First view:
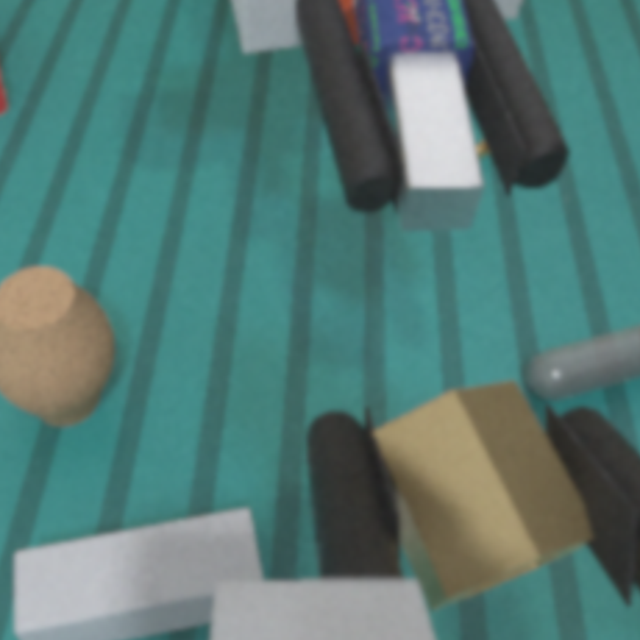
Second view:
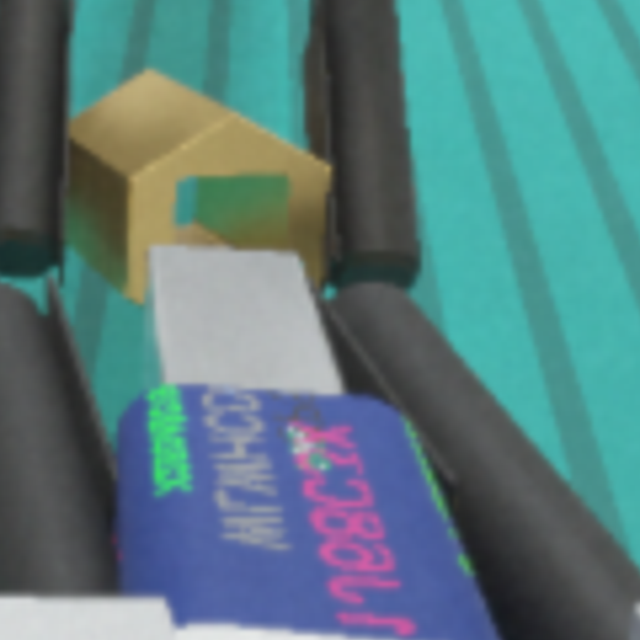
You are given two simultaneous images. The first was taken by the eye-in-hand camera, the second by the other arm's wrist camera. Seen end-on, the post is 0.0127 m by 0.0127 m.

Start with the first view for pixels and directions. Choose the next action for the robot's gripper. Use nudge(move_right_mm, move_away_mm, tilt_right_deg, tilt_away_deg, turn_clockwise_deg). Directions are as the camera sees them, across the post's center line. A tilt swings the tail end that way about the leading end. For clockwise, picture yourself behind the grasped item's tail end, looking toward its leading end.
nudge(5.7, -5.0, -18, -9, 0)
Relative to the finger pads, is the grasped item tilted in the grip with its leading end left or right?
left
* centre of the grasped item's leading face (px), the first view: [436, 419]
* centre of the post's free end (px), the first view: [440, 209]
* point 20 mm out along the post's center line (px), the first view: [457, 310]
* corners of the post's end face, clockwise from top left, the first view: [408, 186], [484, 185], [470, 229], [399, 230]
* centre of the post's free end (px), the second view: [219, 317]
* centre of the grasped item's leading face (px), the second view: [230, 233]
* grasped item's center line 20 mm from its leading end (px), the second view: [158, 184]
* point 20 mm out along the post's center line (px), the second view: [202, 231]
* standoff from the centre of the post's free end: 35.6 mm
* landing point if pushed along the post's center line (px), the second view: [268, 387]
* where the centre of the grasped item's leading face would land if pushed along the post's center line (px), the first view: [410, 230]
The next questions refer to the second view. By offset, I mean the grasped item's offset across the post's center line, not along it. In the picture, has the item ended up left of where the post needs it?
No
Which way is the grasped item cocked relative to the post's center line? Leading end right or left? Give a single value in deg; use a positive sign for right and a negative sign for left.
+20.2
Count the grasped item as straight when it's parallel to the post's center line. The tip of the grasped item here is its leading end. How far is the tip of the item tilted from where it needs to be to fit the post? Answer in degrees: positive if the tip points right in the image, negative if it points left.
+20.2°
